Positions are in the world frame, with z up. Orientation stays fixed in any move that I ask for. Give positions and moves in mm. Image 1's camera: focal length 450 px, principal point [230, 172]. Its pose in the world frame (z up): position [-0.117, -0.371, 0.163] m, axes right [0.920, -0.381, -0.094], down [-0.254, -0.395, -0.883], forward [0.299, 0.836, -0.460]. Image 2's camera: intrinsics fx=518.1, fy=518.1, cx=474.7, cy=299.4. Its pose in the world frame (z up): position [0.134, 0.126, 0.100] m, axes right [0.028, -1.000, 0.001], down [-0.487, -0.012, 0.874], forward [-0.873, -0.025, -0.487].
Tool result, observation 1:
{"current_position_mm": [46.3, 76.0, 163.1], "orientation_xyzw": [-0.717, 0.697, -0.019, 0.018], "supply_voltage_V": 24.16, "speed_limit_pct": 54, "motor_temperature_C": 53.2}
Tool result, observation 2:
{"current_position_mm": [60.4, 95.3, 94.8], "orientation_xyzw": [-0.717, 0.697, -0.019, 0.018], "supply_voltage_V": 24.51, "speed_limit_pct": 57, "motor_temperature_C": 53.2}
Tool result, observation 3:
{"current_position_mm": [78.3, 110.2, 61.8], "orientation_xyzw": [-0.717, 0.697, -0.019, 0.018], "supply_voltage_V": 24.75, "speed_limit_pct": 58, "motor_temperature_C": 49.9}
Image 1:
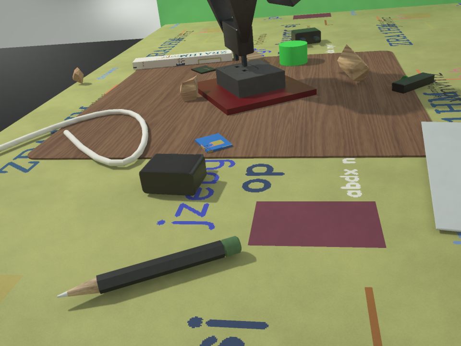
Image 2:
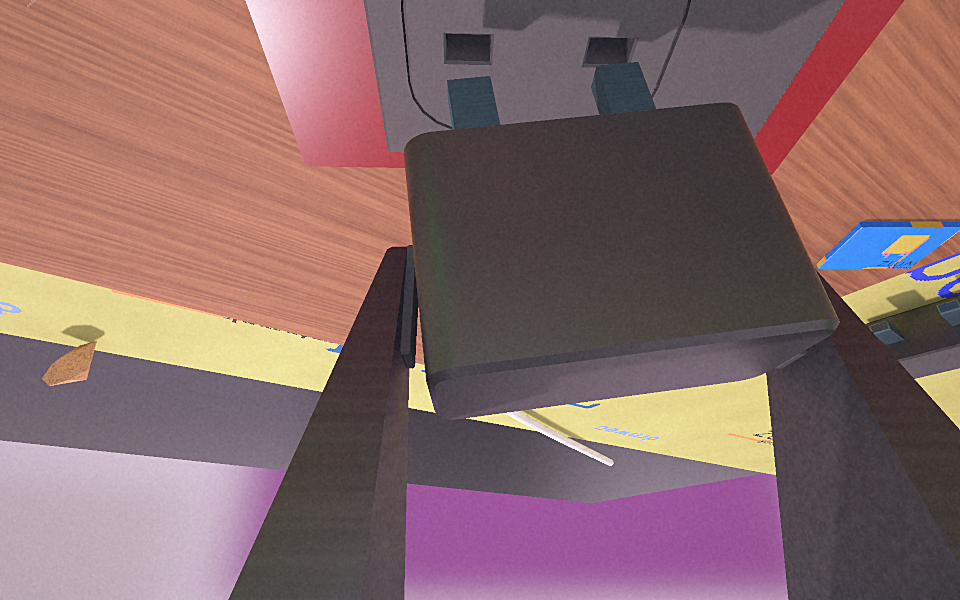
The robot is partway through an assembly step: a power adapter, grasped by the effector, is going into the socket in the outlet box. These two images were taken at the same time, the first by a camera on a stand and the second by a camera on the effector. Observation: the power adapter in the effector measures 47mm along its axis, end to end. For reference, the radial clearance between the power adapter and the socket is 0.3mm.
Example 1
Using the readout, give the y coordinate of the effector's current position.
110.2 mm
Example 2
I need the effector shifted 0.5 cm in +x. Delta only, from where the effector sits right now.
[5.0, 0.0, 0.0]
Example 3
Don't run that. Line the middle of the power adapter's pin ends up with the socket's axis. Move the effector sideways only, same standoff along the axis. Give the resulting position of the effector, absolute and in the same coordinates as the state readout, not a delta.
[78.2, 110.1, 61.8]
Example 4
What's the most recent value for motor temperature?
49.9 C
